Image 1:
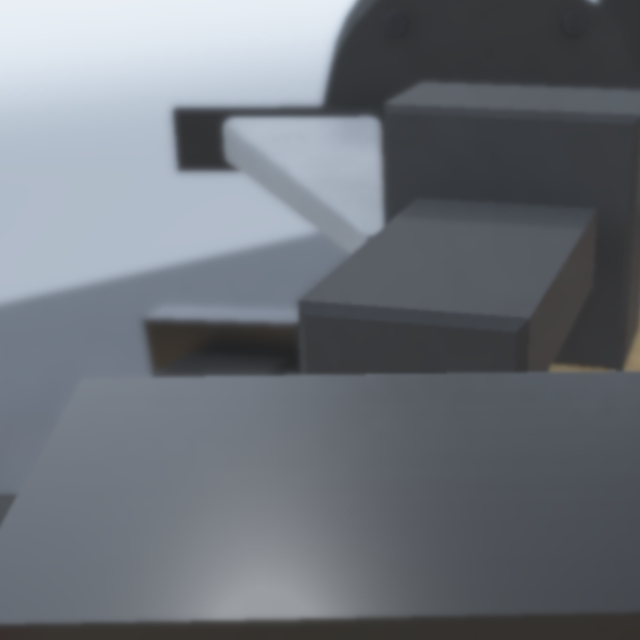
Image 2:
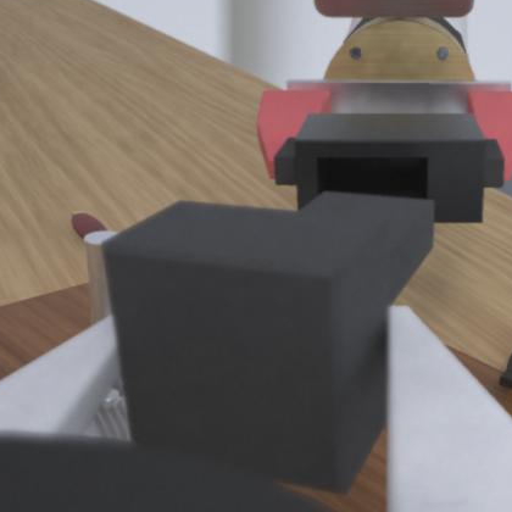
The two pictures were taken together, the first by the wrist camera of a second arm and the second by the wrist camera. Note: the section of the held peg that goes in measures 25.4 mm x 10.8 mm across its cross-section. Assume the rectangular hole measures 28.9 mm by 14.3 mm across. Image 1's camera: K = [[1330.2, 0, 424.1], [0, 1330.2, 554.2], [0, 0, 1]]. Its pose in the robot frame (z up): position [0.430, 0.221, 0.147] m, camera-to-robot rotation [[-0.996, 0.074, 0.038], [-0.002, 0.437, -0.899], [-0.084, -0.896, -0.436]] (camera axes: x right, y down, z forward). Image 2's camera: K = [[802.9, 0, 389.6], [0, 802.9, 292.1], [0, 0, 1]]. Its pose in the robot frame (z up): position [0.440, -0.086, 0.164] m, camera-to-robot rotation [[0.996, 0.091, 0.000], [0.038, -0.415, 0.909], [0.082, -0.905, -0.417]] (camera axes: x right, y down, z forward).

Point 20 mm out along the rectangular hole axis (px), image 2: [370, 206]
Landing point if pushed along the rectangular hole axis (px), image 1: [418, 490]
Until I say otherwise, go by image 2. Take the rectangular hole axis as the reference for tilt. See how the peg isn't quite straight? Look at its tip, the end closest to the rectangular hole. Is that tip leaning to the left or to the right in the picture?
Right
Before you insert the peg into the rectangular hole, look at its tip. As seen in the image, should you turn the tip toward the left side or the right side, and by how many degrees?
The left side, 16.5 degrees
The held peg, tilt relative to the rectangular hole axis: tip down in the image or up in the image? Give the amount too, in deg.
0.5 deg up
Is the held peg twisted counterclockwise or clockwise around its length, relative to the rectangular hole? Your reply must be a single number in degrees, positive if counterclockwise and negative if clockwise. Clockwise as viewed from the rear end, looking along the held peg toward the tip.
0.0
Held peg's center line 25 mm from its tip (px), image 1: [461, 296]
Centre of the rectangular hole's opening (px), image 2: [372, 184]
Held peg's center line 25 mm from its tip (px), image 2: [343, 254]
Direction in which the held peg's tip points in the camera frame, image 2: [0.28, -0.38, 0.88]
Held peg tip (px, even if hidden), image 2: [380, 217]
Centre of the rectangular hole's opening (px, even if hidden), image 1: [446, 500]
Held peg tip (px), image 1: [408, 361]
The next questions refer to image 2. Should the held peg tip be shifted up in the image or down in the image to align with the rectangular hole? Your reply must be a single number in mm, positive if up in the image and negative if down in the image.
-1.0
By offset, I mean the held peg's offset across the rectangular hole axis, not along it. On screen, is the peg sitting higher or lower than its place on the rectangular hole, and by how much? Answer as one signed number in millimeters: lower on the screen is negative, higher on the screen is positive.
+1.0 mm
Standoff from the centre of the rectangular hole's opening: 32.3 mm
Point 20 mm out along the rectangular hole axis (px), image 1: [435, 413]
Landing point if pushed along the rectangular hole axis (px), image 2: [381, 180]
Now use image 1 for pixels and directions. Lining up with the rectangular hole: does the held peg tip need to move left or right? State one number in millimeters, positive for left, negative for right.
-2.3
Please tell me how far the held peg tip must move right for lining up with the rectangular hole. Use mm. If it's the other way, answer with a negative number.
2.3
